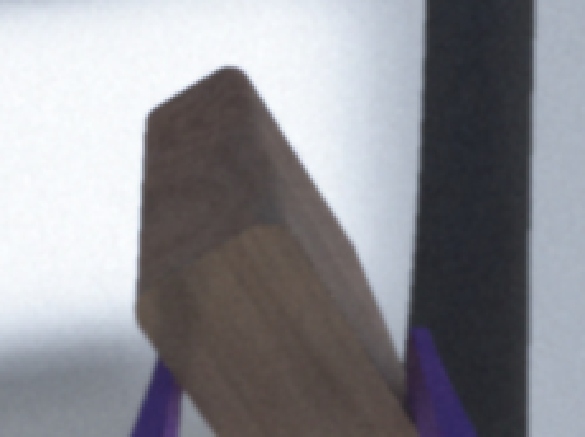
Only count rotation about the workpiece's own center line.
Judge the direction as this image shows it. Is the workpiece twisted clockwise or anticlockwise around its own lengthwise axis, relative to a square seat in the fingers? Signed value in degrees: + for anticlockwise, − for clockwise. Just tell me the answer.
31
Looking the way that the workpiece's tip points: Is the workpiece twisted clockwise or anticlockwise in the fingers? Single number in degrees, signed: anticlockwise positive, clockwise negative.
31
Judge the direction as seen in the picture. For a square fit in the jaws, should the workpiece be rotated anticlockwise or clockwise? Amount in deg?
Clockwise, 31°
